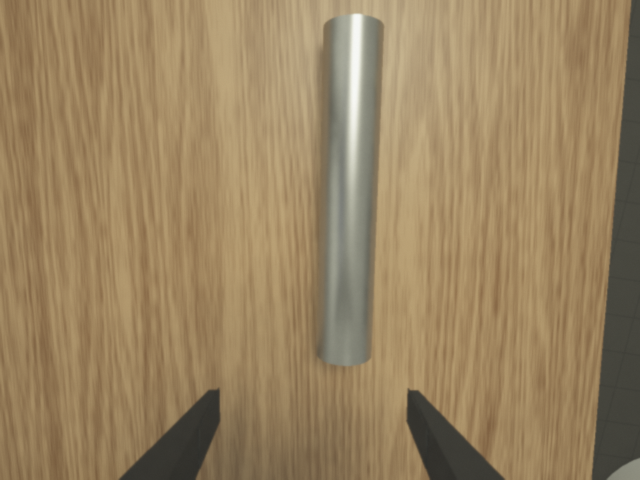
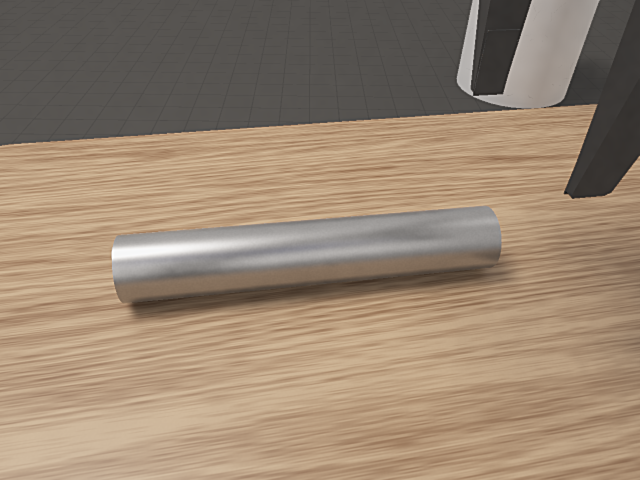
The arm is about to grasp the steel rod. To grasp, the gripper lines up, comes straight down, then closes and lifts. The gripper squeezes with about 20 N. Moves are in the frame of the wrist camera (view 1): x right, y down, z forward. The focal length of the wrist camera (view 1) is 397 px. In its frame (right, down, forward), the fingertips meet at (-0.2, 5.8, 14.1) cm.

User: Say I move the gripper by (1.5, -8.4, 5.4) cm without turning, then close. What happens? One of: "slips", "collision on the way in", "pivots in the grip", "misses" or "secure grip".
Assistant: secure grip
